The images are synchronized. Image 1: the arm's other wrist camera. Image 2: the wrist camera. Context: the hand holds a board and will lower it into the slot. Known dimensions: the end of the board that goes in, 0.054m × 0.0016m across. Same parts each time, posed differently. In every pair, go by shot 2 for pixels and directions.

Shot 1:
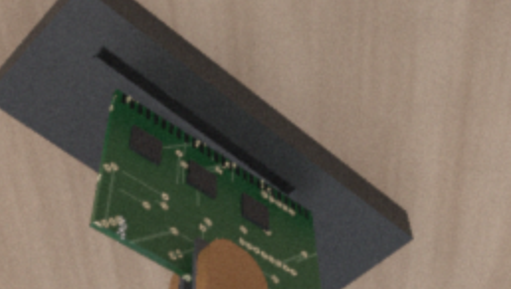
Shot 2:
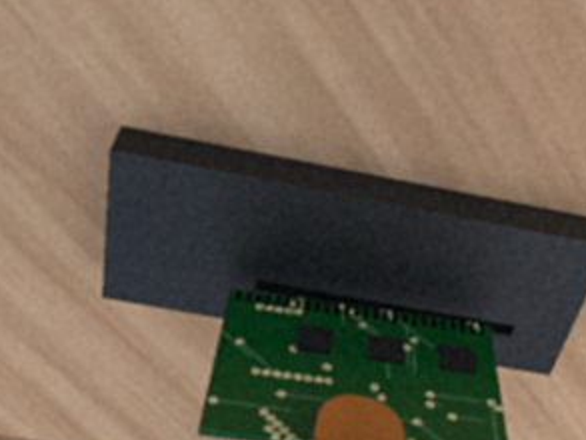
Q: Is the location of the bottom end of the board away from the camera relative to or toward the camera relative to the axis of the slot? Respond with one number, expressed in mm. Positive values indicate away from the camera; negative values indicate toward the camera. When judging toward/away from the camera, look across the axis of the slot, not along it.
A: -2.8
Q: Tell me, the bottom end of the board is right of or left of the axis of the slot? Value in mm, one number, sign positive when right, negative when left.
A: -5.5
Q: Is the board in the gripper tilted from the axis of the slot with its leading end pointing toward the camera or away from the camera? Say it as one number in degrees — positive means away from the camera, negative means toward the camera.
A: 0.5
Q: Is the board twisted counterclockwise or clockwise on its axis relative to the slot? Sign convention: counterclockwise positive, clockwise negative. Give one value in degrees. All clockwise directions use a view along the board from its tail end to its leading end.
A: 3.2
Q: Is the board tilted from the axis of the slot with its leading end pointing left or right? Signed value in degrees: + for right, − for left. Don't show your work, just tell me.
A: 0.8
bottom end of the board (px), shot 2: [360, 309]

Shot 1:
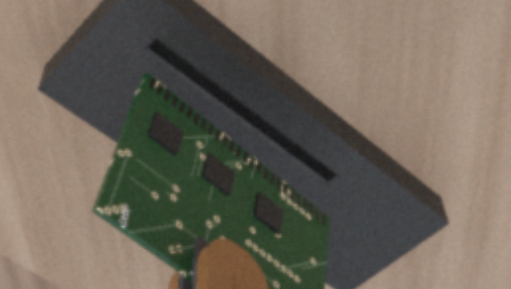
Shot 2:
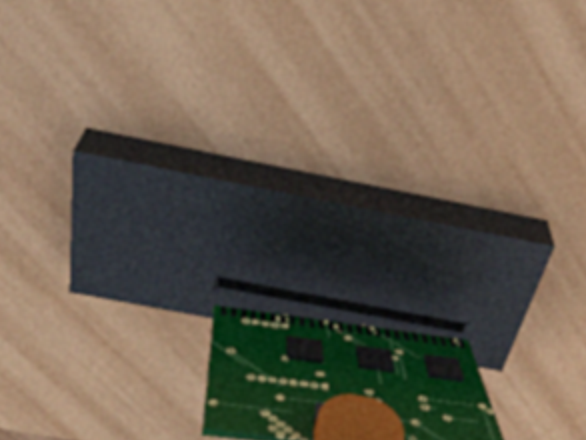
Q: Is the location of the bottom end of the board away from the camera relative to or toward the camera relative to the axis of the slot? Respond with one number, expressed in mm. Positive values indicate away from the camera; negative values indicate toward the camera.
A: -2.6
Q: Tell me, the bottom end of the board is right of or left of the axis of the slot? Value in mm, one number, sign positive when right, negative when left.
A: 0.4
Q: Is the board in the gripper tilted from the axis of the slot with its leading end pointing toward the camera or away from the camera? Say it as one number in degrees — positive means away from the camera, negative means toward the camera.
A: 6.8
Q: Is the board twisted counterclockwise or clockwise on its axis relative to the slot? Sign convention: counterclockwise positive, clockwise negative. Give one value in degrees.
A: 0.0
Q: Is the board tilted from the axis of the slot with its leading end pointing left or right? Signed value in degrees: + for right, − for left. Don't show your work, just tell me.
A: -5.9
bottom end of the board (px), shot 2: [343, 325]

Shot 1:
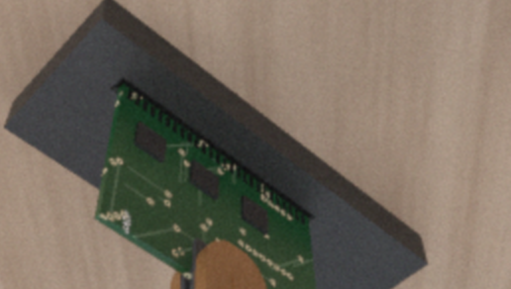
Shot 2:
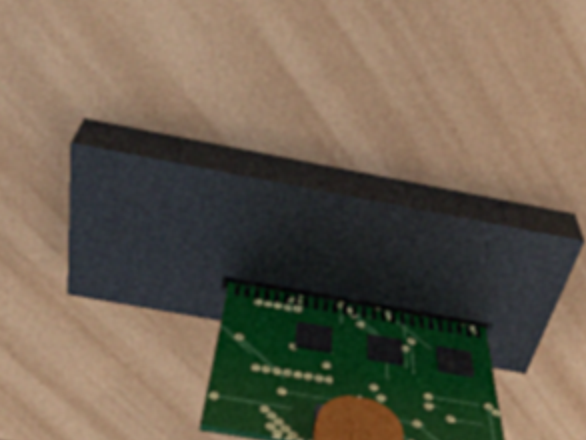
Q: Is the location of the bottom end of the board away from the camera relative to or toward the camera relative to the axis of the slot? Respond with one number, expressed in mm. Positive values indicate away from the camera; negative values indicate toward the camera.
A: 0.0
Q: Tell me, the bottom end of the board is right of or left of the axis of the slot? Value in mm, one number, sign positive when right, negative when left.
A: 0.0
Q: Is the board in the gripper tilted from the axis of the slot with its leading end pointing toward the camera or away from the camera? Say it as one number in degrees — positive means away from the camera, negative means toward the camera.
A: 0.0
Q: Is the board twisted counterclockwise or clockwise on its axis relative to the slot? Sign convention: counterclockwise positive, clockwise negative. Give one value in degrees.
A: 0.0
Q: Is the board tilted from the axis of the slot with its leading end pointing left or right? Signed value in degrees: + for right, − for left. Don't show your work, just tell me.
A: 0.0
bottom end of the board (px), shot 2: [358, 308]

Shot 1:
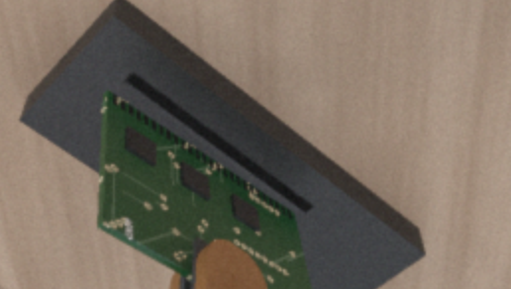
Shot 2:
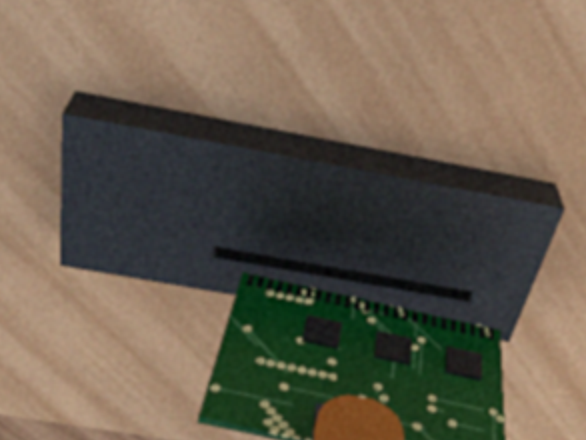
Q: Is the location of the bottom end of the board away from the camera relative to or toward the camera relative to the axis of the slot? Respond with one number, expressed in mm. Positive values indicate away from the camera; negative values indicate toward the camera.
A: 1.1
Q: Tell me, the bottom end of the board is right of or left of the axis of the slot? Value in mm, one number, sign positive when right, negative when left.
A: 5.5
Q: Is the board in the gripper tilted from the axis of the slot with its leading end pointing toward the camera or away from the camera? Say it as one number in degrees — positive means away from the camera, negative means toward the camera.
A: -2.0
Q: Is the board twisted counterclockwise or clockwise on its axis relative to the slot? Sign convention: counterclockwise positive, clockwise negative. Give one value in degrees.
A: 0.0
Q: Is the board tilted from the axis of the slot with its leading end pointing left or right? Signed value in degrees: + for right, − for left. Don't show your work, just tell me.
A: 5.4
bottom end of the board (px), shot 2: [371, 303]
